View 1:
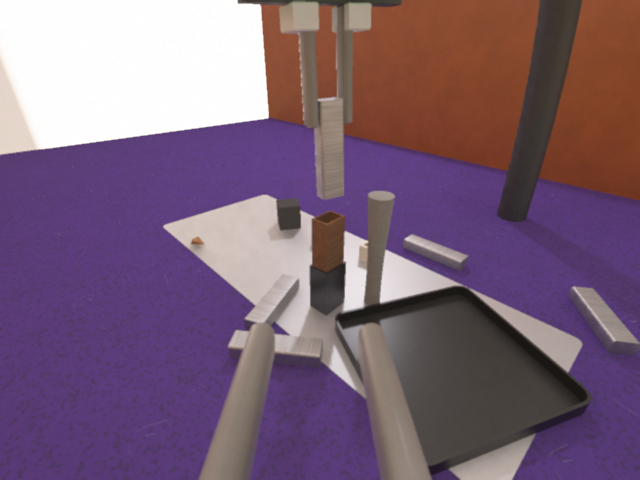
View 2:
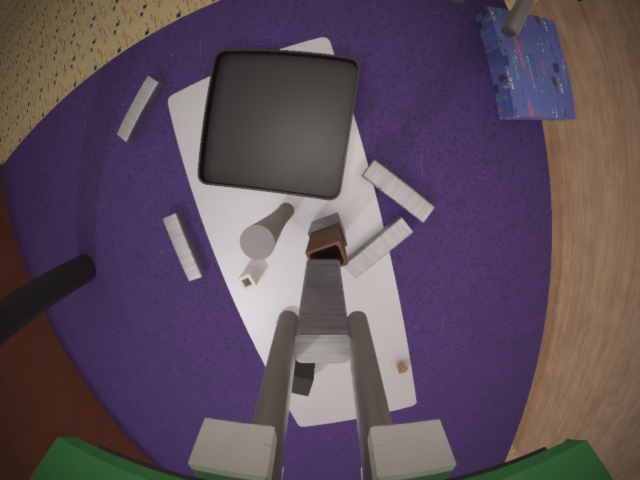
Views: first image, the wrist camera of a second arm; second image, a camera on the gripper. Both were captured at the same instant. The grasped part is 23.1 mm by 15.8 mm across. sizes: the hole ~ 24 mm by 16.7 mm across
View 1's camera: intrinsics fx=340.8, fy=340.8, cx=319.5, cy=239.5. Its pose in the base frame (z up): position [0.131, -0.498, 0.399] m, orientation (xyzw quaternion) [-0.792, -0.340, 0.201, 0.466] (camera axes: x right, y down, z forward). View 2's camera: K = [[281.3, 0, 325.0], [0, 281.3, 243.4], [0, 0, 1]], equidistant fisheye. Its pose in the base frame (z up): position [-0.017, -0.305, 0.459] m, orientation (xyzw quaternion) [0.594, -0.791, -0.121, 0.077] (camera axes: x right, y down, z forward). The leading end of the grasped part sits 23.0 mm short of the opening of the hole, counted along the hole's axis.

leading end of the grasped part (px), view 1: [330, 195]
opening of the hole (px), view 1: [328, 217]
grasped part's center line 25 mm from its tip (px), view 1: [329, 169]
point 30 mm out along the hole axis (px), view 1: [328, 188]
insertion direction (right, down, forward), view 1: [0.00, 0.87, 0.49]
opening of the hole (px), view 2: [326, 258]
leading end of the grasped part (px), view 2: [323, 270]
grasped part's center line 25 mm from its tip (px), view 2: [322, 286]
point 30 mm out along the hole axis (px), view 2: [325, 273]
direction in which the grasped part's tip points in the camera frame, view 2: [-0.01, -0.31, 0.95]
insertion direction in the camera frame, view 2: [0.02, -0.28, 0.96]
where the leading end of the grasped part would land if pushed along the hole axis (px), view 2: [323, 259]
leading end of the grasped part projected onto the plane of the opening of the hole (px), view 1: [330, 216]
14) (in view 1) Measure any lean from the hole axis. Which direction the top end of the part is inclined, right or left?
It is inclined to the left.
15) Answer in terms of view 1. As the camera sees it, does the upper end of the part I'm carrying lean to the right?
No
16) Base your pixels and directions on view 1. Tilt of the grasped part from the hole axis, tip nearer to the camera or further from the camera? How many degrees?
1 degree nearer
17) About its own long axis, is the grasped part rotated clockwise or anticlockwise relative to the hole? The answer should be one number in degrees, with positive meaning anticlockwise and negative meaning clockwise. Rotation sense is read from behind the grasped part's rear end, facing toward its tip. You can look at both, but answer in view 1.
-21
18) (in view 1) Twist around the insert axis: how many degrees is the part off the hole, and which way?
21°, clockwise
